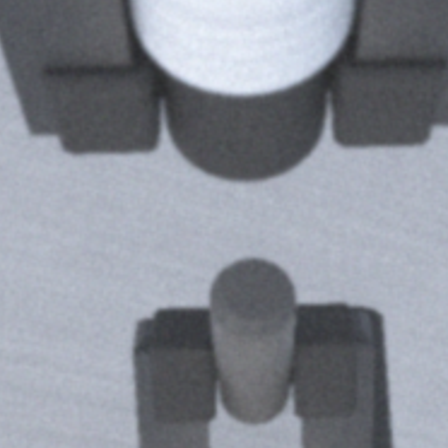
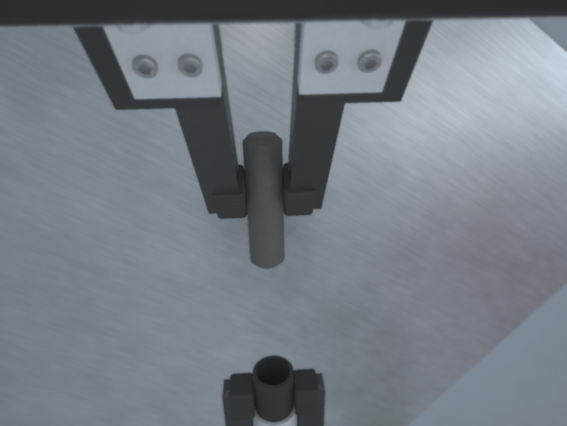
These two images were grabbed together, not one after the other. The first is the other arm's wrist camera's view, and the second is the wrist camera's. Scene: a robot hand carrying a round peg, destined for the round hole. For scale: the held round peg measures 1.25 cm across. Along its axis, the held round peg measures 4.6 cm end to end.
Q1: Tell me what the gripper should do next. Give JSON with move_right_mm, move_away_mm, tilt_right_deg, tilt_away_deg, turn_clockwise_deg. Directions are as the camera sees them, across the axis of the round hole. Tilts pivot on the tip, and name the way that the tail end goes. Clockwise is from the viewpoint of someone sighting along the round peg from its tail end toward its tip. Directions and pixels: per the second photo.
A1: {"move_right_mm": 0.3, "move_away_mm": -0.5, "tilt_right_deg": 0, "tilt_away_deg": 0, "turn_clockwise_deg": 0}
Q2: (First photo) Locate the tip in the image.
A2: (252, 292)
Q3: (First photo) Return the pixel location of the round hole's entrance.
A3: (245, 109)
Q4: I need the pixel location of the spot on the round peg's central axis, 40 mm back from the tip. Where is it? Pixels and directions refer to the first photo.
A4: (254, 381)
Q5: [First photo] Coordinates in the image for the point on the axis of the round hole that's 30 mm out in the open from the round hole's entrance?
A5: (248, 229)
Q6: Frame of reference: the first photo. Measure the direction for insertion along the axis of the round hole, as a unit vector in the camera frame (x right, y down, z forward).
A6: [0.02, -0.49, -0.87]
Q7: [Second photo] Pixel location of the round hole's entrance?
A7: (273, 370)
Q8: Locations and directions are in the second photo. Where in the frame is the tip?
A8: (267, 262)
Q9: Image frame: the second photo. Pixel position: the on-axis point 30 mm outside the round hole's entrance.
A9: (270, 313)
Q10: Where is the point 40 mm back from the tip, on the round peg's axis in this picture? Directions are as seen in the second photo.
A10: (262, 154)
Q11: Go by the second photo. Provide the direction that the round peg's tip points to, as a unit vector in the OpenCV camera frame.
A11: [0.02, 0.91, 0.41]
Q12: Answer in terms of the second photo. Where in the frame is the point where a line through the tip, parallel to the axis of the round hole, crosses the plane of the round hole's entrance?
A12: (272, 370)
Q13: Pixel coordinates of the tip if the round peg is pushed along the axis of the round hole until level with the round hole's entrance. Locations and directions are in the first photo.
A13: (248, 105)
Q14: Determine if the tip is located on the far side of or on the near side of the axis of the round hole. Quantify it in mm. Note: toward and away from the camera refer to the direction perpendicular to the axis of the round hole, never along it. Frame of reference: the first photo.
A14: far side, 0.5 mm
